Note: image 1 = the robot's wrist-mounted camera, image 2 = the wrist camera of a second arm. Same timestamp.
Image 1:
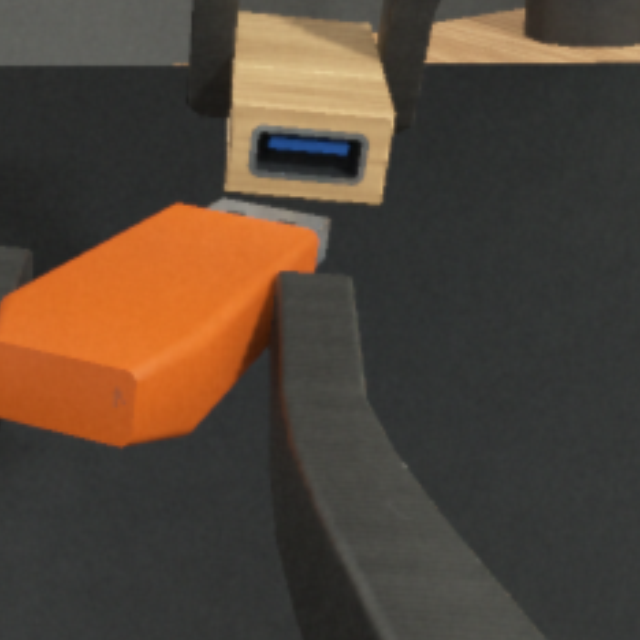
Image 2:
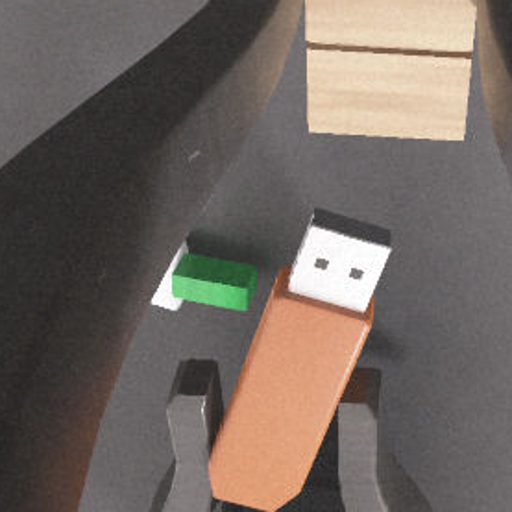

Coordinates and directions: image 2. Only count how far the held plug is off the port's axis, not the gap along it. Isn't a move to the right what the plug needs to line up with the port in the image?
Yes

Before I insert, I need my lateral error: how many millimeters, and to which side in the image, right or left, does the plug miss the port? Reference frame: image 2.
4.6 mm, left

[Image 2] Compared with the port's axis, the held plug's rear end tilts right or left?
Left

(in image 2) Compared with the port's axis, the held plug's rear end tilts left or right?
Left

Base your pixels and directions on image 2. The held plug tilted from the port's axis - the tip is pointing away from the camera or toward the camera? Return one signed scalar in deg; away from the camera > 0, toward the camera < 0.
11

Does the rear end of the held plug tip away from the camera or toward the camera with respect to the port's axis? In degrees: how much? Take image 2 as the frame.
Toward, 11 deg
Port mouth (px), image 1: (308, 155)
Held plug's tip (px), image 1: (273, 228)
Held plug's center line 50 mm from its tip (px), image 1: (75, 381)
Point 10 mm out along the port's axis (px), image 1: (311, 189)
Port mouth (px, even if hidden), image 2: (389, 108)
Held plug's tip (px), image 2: (353, 227)
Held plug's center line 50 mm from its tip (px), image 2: (251, 478)
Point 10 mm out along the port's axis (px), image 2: (387, 164)
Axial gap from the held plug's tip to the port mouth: 21.9 mm
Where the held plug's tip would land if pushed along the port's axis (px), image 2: (354, 108)
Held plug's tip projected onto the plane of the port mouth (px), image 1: (271, 148)
